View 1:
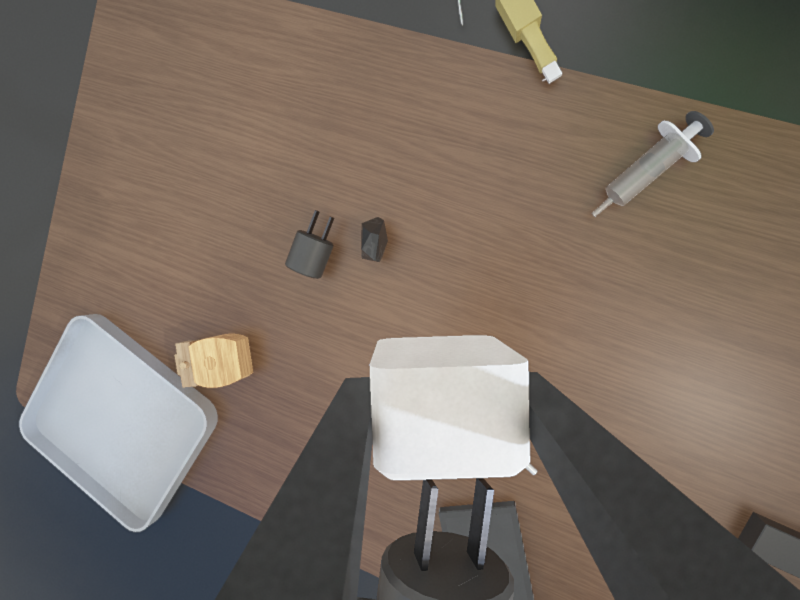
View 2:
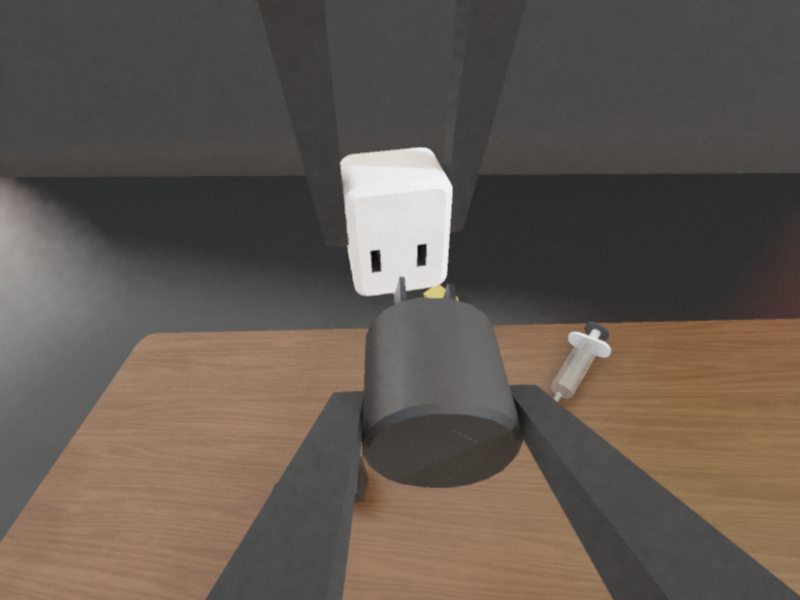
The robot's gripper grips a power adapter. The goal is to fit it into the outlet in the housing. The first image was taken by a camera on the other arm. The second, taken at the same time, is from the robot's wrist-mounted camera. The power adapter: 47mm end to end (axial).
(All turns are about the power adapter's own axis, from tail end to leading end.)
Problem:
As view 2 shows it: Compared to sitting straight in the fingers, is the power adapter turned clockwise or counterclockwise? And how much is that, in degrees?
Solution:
clockwise, 13°

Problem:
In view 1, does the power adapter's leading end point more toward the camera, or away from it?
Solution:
toward

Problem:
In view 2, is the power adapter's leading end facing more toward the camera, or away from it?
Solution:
away
